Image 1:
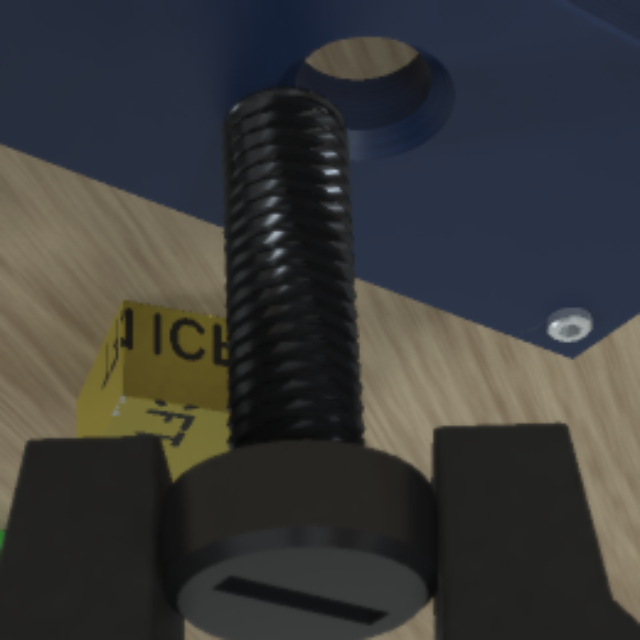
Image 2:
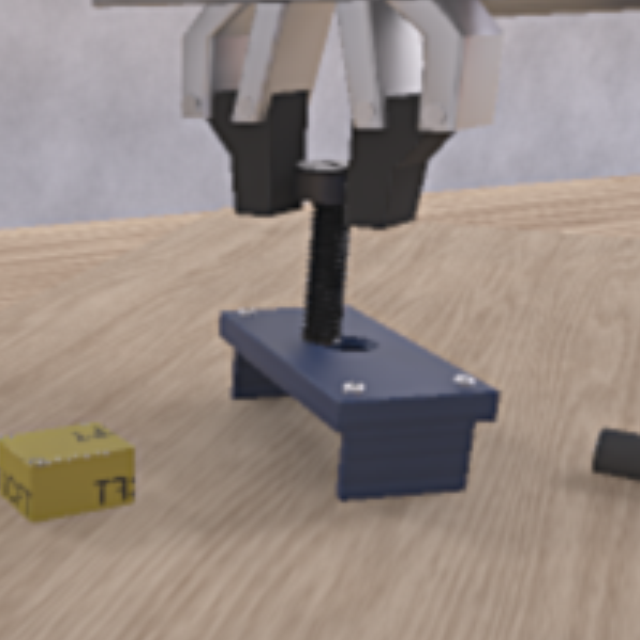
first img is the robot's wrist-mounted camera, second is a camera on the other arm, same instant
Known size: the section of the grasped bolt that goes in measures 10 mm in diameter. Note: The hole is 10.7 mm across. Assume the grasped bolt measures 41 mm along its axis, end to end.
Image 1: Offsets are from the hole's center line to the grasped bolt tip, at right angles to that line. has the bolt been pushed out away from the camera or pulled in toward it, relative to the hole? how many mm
pushed out away from the camera, 2.2 mm
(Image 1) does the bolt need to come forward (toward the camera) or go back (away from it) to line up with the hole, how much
forward, 2.2 mm
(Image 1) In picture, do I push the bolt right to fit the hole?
Yes
